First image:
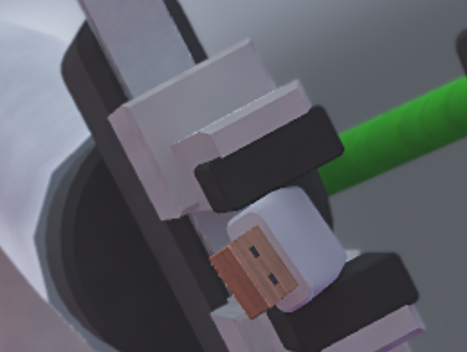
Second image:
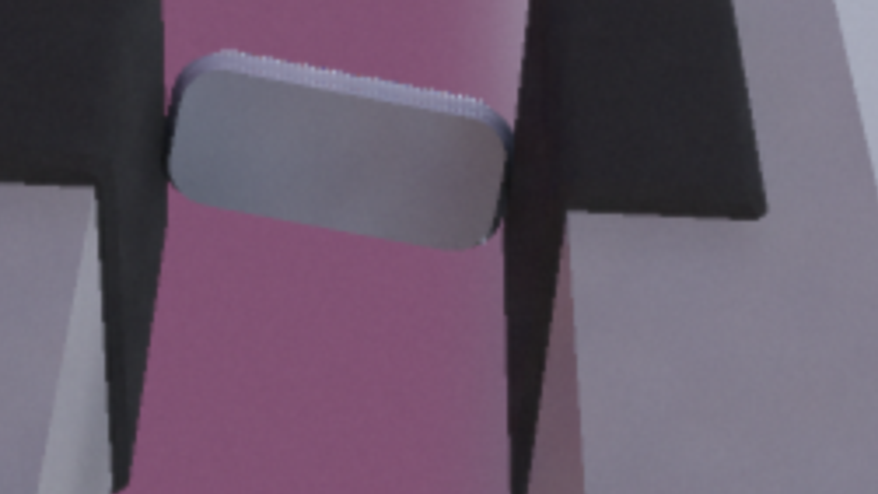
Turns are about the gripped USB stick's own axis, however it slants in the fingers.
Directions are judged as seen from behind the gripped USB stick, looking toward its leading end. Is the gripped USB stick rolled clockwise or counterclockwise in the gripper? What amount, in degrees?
clockwise, 7.9 degrees
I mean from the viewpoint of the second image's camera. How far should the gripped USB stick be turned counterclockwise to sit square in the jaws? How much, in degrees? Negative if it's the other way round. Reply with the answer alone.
+7.9
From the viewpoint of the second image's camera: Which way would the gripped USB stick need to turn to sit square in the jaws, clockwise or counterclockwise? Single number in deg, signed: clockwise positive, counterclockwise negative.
-7.9
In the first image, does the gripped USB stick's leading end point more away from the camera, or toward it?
toward
